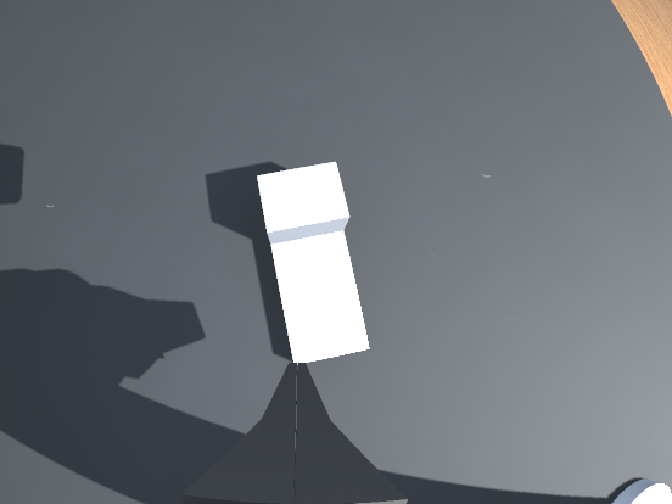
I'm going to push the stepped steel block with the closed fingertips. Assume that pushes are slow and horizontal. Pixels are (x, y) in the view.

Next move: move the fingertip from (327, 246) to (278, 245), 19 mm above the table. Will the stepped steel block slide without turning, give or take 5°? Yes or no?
Yes
